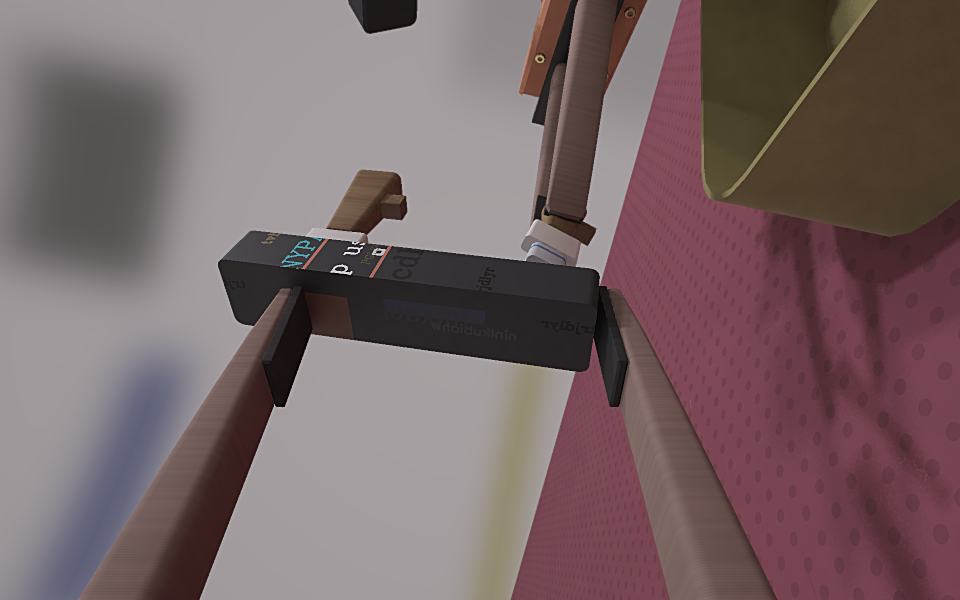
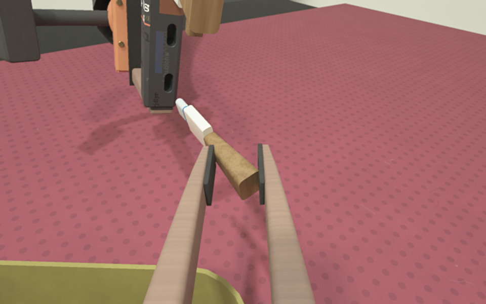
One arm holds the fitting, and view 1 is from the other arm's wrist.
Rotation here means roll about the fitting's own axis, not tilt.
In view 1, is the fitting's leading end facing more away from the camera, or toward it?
Toward
